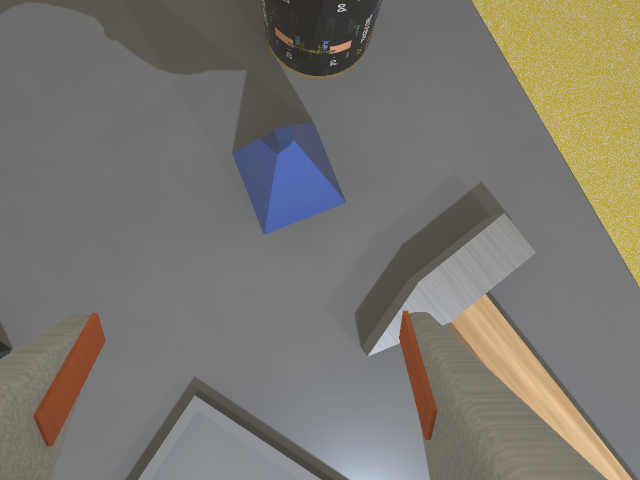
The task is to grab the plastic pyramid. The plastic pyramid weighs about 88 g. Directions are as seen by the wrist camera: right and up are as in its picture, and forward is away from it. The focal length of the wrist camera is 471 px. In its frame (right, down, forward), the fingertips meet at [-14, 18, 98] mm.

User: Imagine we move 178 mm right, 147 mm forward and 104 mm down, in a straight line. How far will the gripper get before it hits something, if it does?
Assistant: All the way
